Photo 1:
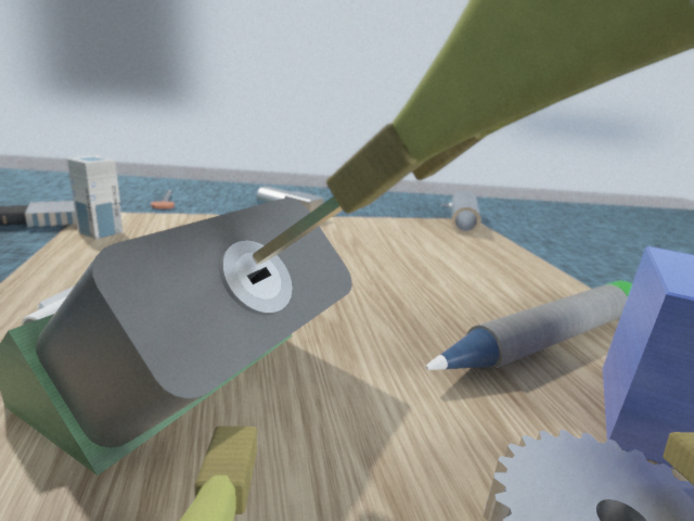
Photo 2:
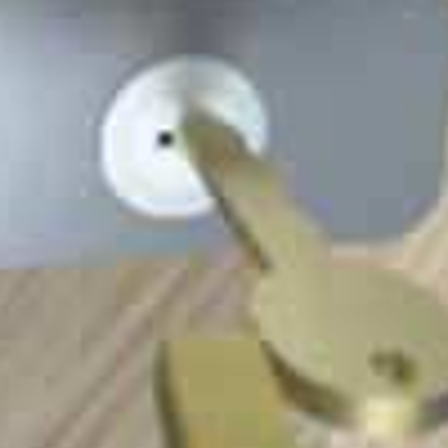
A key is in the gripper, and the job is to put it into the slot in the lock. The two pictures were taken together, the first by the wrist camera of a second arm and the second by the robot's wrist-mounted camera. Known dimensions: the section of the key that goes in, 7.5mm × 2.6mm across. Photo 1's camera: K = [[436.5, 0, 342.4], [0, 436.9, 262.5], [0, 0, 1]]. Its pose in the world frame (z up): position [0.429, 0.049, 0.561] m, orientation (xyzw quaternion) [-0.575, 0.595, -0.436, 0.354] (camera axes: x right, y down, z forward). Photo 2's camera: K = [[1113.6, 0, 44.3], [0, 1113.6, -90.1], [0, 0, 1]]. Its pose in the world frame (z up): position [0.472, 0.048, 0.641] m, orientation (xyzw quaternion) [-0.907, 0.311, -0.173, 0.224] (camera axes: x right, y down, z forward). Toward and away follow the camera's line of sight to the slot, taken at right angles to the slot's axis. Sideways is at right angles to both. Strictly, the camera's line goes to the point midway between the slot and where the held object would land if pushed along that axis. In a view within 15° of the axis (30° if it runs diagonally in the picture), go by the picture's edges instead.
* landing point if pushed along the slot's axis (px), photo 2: (189,112)
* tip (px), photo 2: (195,119)
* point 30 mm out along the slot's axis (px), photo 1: (336,212)
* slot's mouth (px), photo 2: (184,139)
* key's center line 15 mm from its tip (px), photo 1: (296,232)

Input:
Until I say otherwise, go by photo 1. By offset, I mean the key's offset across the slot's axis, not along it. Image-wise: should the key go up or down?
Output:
Down

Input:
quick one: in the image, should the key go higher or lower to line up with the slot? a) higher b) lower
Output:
b
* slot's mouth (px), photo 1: (259,275)
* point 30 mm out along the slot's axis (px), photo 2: (281,273)
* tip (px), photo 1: (257,260)
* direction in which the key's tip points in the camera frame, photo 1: [-0.73, 0.43, 0.54]

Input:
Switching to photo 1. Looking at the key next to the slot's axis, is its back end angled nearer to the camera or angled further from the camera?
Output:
further
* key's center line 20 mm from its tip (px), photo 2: (263,212)
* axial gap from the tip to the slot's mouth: 2.0 mm
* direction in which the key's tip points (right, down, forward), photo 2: [-0.23, -0.31, 0.92]

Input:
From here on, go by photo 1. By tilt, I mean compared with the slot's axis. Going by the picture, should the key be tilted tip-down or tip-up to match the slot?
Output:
tip-down
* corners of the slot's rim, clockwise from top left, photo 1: (246,275), (266,266), (272,275), (252,285)
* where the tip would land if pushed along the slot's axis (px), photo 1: (253,263)
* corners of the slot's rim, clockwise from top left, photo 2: (155,129), (215,127), (213,148), (153,151)
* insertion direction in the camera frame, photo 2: [-0.20, -0.24, 0.95]

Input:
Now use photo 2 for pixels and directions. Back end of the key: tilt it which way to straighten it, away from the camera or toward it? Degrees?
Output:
Toward the camera, 5°

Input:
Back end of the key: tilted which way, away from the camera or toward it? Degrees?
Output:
Away from the camera, 5°
